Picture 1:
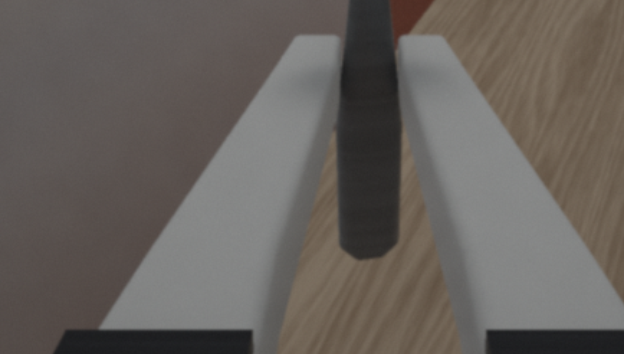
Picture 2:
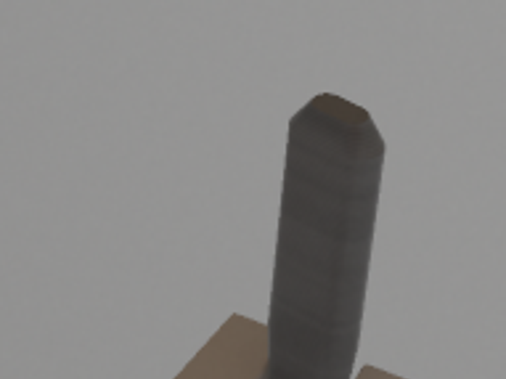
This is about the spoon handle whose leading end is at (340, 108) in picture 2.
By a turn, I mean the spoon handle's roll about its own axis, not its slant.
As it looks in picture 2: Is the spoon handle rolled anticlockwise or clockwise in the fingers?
clockwise
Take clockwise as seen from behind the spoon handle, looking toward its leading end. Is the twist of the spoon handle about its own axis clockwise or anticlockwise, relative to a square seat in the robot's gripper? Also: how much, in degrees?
anticlockwise, 10°
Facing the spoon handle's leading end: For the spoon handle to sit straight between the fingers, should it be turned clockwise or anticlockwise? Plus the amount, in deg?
anticlockwise, 10°
